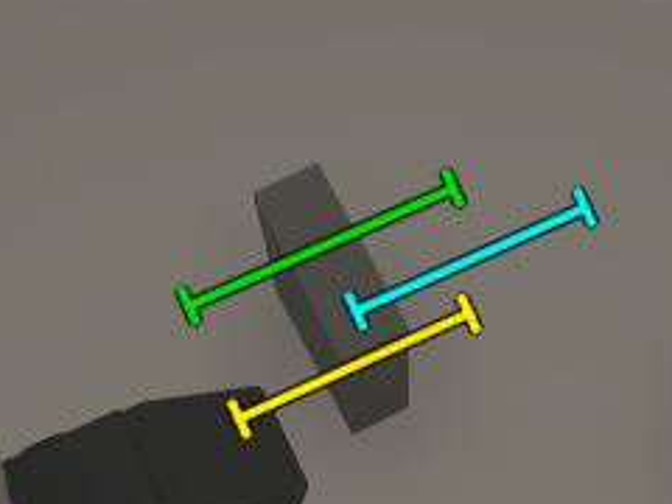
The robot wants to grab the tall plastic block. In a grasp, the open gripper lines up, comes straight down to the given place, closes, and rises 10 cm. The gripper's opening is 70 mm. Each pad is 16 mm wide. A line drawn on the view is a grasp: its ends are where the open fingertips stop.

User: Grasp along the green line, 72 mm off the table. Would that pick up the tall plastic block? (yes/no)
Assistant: no
